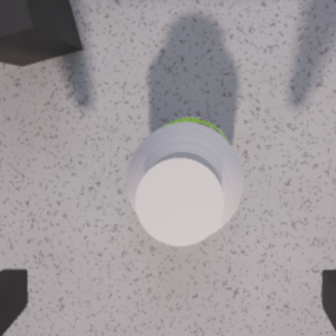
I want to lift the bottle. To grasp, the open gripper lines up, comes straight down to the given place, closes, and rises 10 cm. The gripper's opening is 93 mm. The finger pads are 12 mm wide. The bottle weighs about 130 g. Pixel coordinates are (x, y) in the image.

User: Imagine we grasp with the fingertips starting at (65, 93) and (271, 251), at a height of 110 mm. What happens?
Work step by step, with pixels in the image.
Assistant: Way in: clear.
The fingers overlap it by 20 mm from their tips.
Width at the pads: 29 mm
Once gripped, the pads press on it head-on.
Weight: about 130 g
Center of mass: (187, 169), 2 mm horizontally from the middle of where it's gripped
The pads can hold that.
Answer: It's held firmly, and lifts cleanly.
